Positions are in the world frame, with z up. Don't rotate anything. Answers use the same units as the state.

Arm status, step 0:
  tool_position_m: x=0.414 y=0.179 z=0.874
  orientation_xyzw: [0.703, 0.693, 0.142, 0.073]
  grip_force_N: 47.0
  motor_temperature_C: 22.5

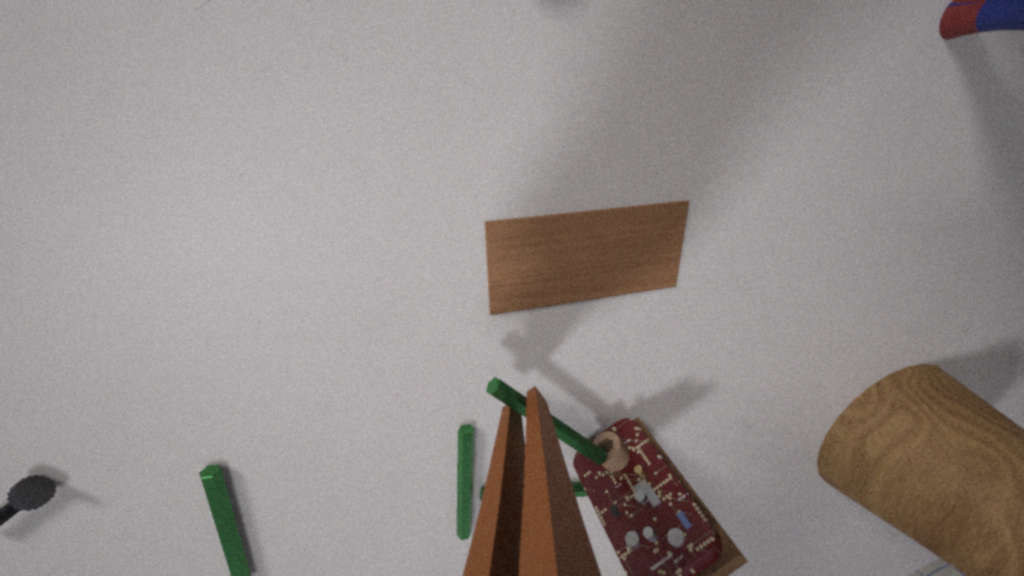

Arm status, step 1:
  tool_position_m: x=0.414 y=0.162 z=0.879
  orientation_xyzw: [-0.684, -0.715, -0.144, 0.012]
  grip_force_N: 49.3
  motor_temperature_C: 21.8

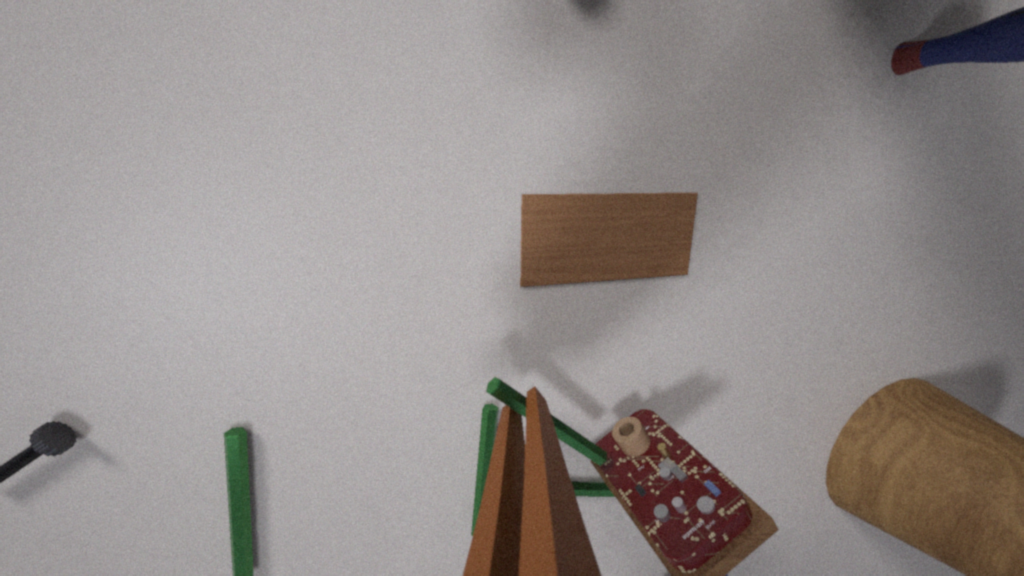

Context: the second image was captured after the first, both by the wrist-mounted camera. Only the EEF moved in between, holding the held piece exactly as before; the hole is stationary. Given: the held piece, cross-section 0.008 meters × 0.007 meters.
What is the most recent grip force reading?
49.3 N

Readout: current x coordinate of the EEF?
0.414

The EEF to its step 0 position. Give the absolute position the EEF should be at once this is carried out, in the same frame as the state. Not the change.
x=0.414 y=0.179 z=0.874
